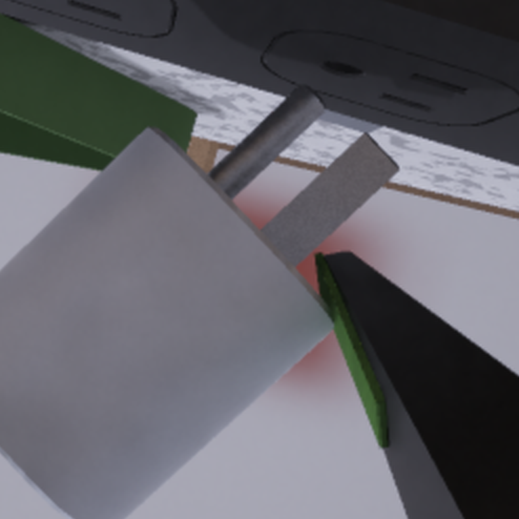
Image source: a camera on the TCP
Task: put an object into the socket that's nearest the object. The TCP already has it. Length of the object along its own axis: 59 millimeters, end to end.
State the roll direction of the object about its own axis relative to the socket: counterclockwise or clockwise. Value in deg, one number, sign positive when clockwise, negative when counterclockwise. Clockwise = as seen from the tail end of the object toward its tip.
-6
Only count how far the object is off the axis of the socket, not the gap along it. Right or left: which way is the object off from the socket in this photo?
It's off to the left.
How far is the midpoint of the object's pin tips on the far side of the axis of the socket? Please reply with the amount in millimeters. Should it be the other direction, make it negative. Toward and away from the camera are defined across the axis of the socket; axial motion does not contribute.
-1.0
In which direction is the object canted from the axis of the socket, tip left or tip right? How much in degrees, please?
right, 30°
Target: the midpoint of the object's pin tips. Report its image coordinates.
(346, 129)
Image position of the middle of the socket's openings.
(385, 82)
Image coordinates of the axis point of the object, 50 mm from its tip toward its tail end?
(68, 390)
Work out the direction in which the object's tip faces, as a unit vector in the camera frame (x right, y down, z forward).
[0.72, -0.68, -0.10]
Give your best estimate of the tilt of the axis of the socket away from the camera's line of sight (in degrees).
75°
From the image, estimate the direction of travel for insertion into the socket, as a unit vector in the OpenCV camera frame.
[0.27, -0.96, -0.08]
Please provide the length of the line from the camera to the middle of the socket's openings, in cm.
12.3 cm
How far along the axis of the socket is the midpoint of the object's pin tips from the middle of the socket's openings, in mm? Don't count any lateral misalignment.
7.0 mm
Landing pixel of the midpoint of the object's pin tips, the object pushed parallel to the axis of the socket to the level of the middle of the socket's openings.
(362, 75)
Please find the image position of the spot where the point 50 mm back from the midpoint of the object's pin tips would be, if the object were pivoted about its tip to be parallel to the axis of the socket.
(236, 495)
